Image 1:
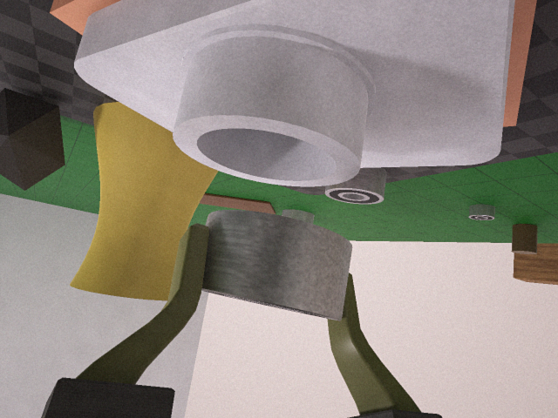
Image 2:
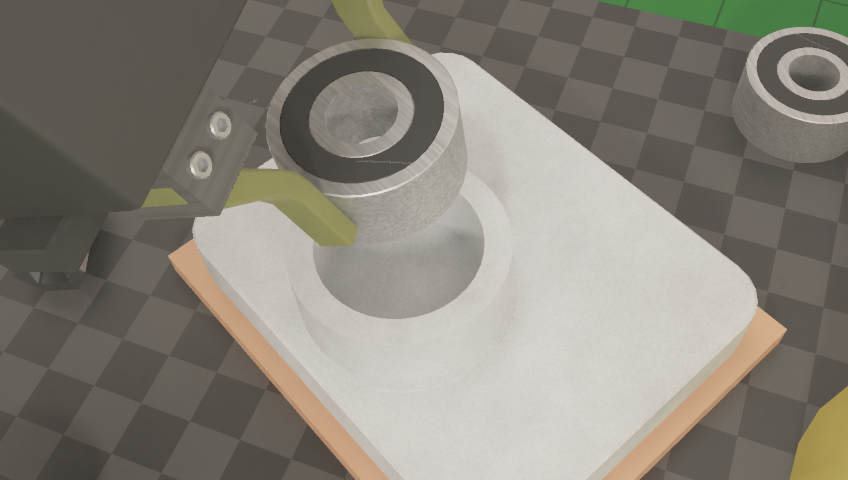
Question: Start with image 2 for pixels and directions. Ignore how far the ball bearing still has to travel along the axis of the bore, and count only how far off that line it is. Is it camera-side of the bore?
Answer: No.
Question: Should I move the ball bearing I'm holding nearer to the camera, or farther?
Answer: I should move it nearer.
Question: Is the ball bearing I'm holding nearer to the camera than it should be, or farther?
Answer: It's farther than it should be.
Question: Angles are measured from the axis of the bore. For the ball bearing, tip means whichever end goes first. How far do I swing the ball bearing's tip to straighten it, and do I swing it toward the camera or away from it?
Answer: 3°, toward the camera
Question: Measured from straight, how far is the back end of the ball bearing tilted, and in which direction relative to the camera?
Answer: 3°, toward the camera
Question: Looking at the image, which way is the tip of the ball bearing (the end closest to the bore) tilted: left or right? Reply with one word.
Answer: right
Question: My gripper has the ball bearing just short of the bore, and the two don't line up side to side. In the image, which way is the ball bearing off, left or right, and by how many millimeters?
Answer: Left, 2 mm
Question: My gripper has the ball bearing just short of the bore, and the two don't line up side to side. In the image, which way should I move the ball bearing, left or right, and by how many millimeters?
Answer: Right, 2 mm
